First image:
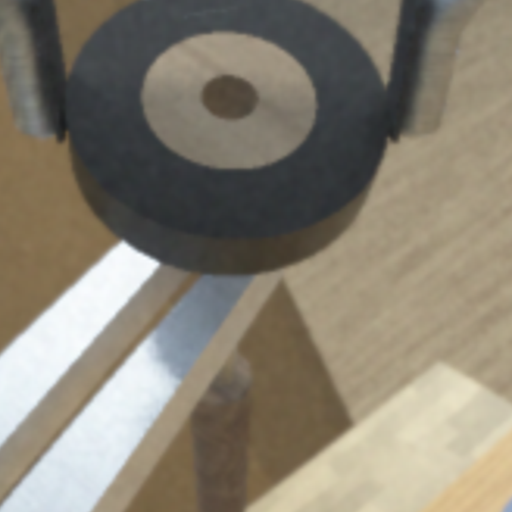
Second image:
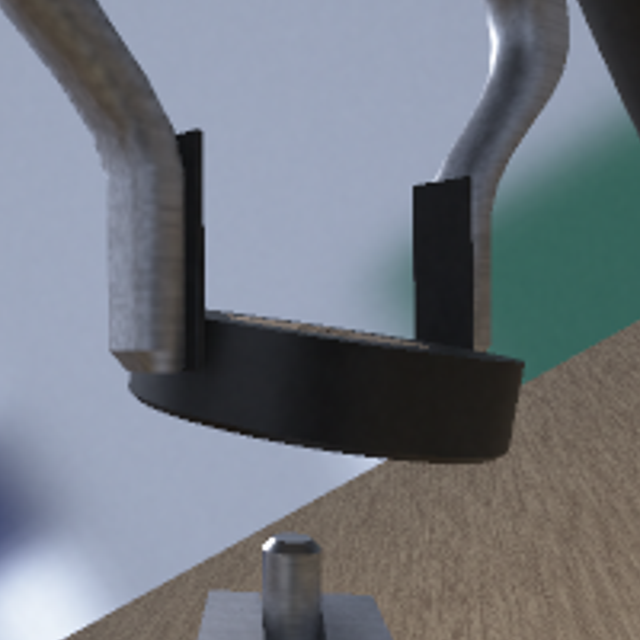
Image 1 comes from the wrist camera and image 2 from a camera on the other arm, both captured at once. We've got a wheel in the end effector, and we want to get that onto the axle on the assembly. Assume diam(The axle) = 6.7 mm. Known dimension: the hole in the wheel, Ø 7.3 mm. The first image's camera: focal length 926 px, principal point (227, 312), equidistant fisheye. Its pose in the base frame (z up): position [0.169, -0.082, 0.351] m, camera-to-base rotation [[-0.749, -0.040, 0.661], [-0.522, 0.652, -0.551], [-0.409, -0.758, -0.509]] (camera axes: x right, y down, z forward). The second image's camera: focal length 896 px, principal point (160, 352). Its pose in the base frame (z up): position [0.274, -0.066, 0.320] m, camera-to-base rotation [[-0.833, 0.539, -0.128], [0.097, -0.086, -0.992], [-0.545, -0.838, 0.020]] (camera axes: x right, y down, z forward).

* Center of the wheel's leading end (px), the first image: (223, 143)
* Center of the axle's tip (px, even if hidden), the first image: (216, 196)
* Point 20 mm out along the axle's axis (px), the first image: (215, 99)
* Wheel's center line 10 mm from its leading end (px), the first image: (229, 97)
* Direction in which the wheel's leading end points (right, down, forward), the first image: [-0.08, 0.42, 0.90]
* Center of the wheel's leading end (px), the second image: (311, 419)
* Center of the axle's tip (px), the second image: (292, 537)
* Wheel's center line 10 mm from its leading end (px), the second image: (325, 330)
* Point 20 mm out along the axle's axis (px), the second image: (293, 359)
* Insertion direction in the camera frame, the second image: [0.00, 1.00, 0.03]
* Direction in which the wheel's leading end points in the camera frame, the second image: [-0.14, 0.99, 0.08]
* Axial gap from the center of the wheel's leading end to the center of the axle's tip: 13.4 mm
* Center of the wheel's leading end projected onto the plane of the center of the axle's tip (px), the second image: (310, 539)
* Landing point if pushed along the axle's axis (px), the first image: (223, 205)
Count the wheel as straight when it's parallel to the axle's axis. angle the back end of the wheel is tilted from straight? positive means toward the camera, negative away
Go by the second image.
+2°
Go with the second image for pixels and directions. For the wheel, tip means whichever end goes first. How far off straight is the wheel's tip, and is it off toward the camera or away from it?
2°, away from the camera
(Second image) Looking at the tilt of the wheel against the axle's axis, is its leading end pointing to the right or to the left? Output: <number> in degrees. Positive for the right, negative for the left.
-8
